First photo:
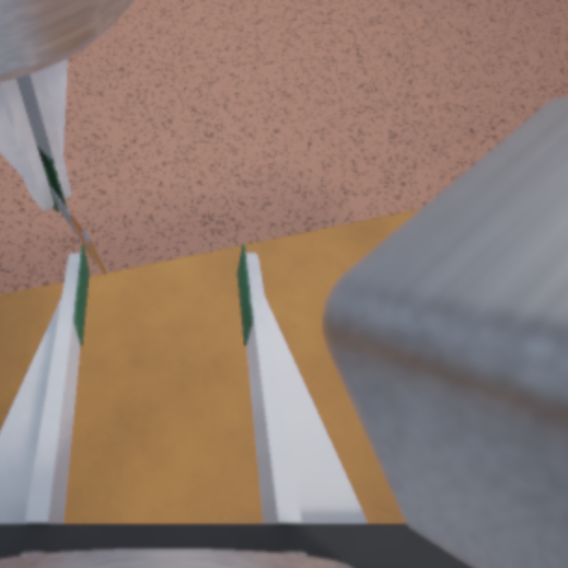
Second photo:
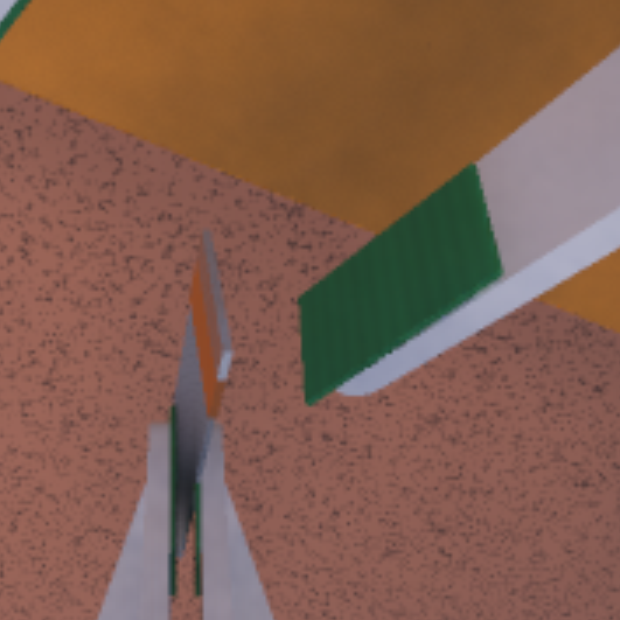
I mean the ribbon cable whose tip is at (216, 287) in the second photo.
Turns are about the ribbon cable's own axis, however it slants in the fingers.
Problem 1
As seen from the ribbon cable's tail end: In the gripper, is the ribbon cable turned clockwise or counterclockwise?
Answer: clockwise
